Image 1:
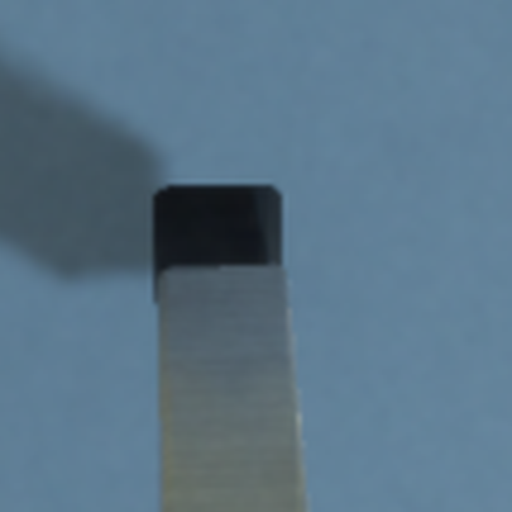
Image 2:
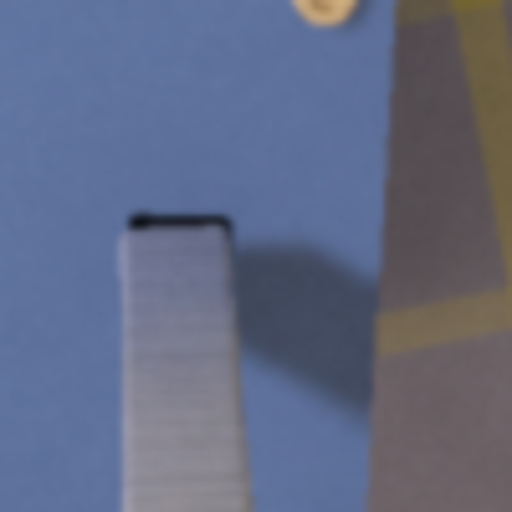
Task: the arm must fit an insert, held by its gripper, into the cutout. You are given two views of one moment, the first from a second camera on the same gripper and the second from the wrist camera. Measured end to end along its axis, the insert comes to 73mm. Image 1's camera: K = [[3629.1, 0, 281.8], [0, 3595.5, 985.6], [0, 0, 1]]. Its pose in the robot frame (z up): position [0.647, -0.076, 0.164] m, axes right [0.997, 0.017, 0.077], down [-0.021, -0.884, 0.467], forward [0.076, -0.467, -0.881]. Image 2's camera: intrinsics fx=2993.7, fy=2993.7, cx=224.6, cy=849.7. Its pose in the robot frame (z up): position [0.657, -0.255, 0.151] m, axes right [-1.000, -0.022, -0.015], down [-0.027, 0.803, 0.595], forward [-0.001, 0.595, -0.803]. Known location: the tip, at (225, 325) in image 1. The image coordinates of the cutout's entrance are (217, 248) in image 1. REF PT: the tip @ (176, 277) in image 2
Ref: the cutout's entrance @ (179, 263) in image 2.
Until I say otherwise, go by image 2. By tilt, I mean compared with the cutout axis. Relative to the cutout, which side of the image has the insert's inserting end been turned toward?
Left
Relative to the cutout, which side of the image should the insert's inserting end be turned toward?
Right
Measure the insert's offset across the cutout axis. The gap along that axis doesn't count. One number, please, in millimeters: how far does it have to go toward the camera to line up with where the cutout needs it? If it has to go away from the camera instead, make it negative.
-3 mm
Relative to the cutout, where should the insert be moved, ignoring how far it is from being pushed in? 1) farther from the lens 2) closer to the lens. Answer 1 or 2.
1
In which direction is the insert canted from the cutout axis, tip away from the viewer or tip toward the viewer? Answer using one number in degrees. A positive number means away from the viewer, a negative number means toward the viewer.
4.5
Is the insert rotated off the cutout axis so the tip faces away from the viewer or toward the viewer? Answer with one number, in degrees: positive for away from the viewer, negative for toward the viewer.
4.5
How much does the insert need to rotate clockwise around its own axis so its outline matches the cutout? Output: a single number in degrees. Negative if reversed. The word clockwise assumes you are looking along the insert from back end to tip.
3.3
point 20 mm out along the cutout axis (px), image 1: (236, 338)
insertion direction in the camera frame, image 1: [-0.08, -0.47, 0.88]
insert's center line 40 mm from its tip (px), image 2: (187, 493)
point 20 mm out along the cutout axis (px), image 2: (172, 377)
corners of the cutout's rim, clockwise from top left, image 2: (126, 213), (233, 215), (231, 313), (126, 310)
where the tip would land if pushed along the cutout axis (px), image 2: (179, 232)
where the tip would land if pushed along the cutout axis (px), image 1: (217, 288)
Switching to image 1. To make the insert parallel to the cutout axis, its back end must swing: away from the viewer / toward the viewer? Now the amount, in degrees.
toward, 3.7°
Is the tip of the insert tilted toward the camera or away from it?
toward
